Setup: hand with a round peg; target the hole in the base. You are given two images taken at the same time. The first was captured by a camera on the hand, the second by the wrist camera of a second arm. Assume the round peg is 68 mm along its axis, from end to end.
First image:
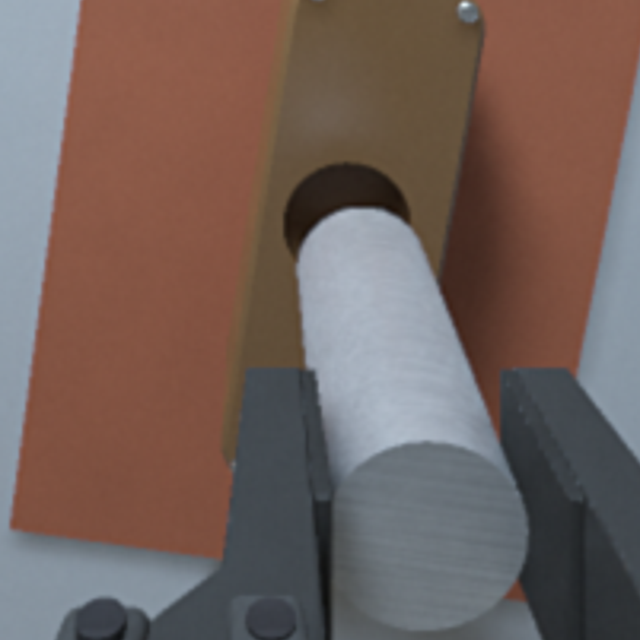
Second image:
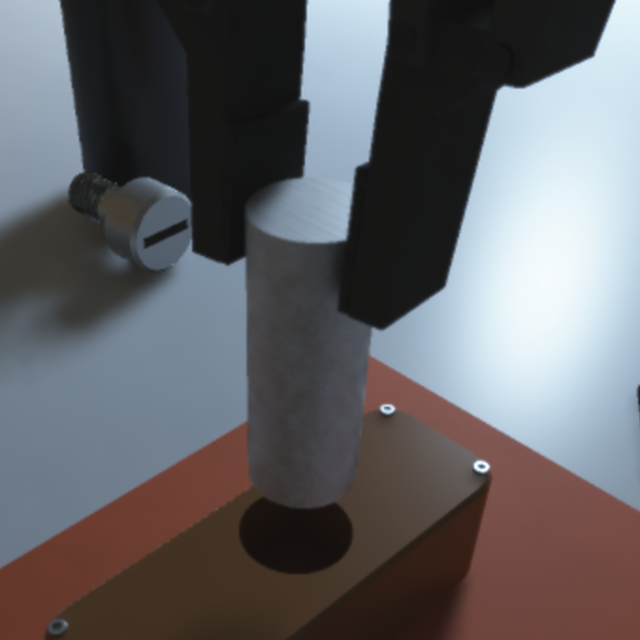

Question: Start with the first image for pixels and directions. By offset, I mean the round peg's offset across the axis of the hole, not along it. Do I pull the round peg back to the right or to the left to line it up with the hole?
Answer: left

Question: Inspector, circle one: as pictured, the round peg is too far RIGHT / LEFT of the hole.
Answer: Right
